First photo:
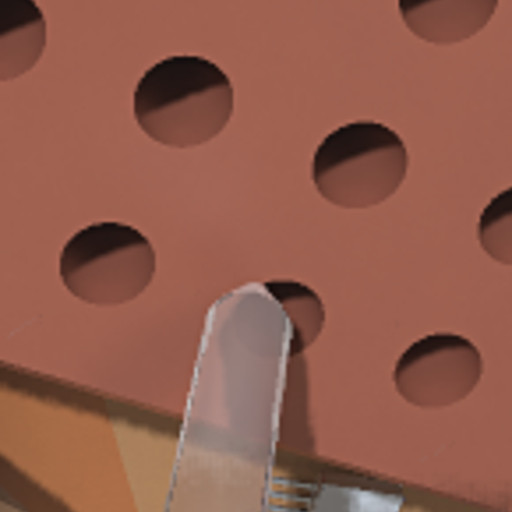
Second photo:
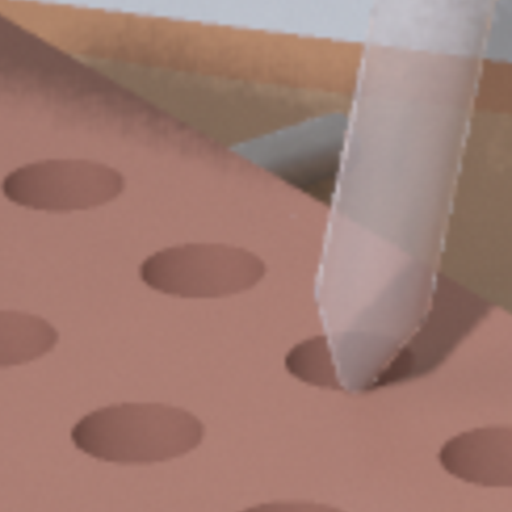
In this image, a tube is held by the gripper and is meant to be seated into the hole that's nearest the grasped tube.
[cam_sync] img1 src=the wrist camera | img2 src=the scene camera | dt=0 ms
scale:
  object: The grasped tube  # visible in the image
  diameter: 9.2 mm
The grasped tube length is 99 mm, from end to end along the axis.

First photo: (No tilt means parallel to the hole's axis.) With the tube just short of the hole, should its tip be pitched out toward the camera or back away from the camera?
Out toward the camera
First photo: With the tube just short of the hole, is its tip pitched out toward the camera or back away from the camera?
Back away from the camera
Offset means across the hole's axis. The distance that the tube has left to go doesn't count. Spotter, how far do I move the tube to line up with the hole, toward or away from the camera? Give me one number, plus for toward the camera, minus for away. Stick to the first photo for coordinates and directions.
-5 mm
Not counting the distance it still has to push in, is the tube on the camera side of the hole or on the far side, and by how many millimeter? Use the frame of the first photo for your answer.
On the camera side, 5 mm.
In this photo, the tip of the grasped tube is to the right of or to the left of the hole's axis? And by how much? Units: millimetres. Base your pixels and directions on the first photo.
Left, 2 mm
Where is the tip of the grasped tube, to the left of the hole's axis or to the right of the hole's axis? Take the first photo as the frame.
Left
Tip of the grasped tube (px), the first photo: [254, 290]
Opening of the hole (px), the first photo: [278, 319]
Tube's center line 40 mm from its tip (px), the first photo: [216, 503]
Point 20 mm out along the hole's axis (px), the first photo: [307, 423]
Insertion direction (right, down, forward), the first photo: [-0.14, -0.54, 0.83]
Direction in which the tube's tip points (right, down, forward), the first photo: [0.08, -0.50, 0.86]
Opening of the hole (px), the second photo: [349, 360]
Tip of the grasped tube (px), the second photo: [354, 385]
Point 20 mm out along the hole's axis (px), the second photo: [348, 134]
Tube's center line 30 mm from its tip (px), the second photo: [420, 71]
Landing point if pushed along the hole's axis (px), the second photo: [354, 389]
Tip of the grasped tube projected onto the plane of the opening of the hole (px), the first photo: [254, 289]
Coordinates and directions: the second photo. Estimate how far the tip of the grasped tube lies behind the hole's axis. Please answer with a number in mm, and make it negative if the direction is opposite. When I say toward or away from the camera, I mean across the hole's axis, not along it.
-5
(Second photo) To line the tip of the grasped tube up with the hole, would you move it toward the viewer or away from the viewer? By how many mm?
Away, 5 mm
